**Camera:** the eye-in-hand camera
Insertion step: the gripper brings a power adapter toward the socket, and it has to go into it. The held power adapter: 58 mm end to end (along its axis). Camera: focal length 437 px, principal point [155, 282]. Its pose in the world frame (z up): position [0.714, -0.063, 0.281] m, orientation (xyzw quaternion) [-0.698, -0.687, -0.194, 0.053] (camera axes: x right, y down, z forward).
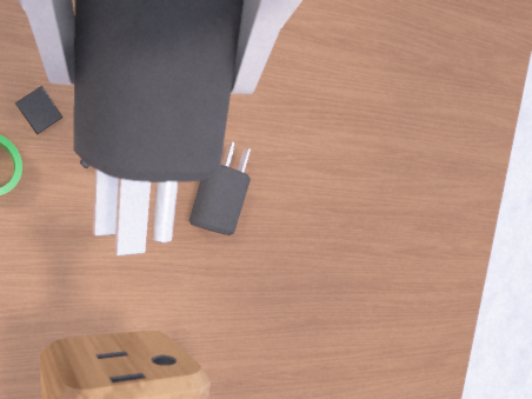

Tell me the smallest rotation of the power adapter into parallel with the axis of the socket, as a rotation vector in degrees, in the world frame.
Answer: [0, -11, -1]
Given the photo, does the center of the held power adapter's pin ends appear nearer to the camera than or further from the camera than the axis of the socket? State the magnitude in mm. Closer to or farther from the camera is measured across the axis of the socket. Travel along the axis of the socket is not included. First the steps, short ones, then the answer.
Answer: Tip at [138, 242], socket at [140, 363]
Gap along the axis ≈ 28.0 mm
Pushed straight in, it lands at [135, 357]
Its miss has a component of 5.3 px further from the camera
Scale that way ≈ 1.75 px/mm
Offset = 5.3 / 1.75 = 3.0 mm
So: Further, 3.0 mm
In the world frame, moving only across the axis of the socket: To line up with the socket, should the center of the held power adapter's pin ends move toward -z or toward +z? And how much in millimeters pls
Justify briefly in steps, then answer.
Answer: Move to the right ≈ 1.2 mm, along [0.02, 0.95, 0.32]
Move further from the camera ≈ -3.0 mm, along [-0.04, 0.32, -0.95]
z: 1.2 × 0.32 + -3.0 × -0.95 = 3.2 mm
So: +z, 3.2 mm
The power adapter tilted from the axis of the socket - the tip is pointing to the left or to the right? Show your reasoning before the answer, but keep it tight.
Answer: Tip at [138, 242]
30 mm back along its center line: [149, 98]
If it were straight, that would be at [142, 99]
The difference has a component of 6.8 px to the right
At about 4.93 px/mm, that's 6.8 / 4.93 = 1.4 mm
Its rear end leans asin(1.4 / 30) = 3° that way, so its tip points to the left
So: Left
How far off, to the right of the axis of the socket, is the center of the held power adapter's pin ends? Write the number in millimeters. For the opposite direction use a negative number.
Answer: -1.2
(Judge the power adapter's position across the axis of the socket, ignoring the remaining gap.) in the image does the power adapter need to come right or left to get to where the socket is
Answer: right
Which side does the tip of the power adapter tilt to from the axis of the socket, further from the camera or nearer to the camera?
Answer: Further
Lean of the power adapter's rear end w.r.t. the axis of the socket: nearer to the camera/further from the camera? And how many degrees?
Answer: Nearer, 10°
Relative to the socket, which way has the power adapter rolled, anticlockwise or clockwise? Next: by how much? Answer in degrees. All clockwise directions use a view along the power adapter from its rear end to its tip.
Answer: Anticlockwise, 8°
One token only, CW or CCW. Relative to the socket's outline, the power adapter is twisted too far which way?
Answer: CCW
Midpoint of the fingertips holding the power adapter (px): [152, 75]
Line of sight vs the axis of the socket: 66°
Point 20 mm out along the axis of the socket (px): [143, 280]
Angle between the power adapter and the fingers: 48°
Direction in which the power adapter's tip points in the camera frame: [-0.09, 0.91, 0.41]
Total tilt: 11°
